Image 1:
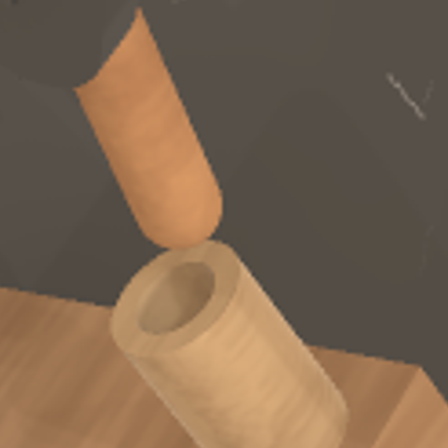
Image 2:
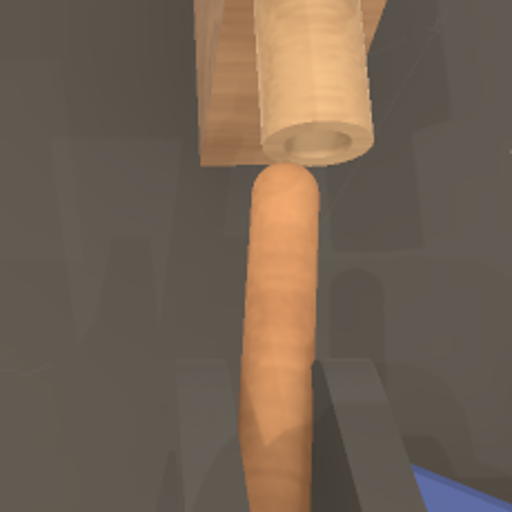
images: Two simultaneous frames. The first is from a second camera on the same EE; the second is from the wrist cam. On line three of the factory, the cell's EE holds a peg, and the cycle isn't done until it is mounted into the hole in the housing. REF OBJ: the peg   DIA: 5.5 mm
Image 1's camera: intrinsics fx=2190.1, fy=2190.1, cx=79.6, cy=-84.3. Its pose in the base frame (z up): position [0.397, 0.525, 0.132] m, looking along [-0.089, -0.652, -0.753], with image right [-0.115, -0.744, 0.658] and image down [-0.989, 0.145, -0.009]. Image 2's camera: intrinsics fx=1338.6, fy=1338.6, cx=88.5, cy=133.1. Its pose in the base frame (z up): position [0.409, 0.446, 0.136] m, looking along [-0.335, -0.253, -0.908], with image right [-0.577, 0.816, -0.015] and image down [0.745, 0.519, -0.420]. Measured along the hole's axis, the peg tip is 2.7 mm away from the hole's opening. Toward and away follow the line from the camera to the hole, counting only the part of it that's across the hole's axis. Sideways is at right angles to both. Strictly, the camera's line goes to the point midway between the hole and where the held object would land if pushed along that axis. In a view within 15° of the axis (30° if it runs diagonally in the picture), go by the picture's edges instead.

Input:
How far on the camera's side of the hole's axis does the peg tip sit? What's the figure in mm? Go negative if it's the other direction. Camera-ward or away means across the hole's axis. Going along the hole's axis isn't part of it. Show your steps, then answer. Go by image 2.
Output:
Image 2: tip at x=286, y=167, hole at x=317, y=144
Image 1: tip at x=192, y=236, hole at x=174, y=297
Let g be the gap along the axis, d the offset away from image 2's camera, and s the offset to the right in image 2
s ≈ -2.7 mm
In image 2 it looks 1.7 mm out along the axis: 0.91 g + 0.41 d + 0.01 s = 1.7
In image 1 it looks 3.2 mm across the axis (right is positive): -0.6 d - 0.8 s = 3.2
Solving: g = 2.7 mm, d = -1.7 mm
So: 1.7
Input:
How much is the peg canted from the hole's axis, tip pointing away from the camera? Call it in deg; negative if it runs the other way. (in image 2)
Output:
10
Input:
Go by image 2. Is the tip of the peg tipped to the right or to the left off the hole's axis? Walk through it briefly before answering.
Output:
Tip at x=286, y=167
20 mm back along its center line: x=276, y=391
If it were straight, that would be at x=303, y=404
The difference has a component of 24.4 px to the left
At about 13.22 px/mm, that's 24.4 / 13.22 = 1.8 mm
Its tail end leans asin(1.8 / 20) = 5° that way, so its tip points to the right
So: Right
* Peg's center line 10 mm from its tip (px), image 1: x=138, y=117
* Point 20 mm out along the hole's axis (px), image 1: x=3, y=78
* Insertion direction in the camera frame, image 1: [0.52, 0.72, 0.45]
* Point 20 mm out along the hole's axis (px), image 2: x=336, y=375
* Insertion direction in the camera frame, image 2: [0.00, -0.91, 0.42]
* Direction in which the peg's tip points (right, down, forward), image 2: [0.12, -0.83, 0.55]
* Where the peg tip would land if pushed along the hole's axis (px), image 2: x=284, y=138
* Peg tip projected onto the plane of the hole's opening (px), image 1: x=213, y=263
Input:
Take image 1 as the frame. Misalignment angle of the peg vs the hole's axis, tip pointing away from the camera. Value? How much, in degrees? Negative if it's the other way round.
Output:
4
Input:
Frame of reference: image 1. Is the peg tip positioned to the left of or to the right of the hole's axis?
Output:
Right
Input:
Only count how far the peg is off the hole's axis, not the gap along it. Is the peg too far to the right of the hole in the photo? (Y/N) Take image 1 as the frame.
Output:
Y
